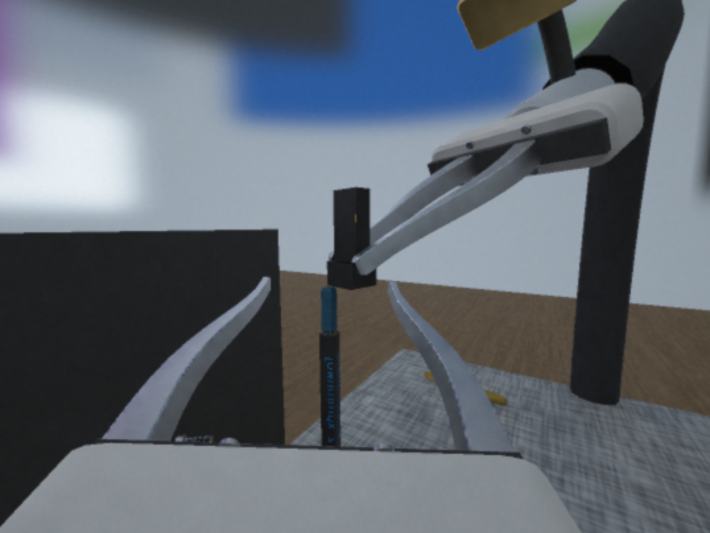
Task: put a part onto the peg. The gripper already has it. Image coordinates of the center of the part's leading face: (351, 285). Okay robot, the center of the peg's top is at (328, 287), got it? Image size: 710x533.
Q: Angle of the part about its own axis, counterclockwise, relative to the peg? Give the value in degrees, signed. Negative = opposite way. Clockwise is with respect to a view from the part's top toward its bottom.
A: -24
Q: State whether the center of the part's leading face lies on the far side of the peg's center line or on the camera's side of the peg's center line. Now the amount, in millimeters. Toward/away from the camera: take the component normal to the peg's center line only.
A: Unclear from this view: probably between 12 mm to the camera's side and 1 mm to the far side. A closer look or another angle would help.
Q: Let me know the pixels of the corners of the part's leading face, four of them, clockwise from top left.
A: (326, 285), (352, 280), (378, 285), (350, 290)
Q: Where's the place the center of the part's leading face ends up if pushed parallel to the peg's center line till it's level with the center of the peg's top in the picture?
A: (351, 289)
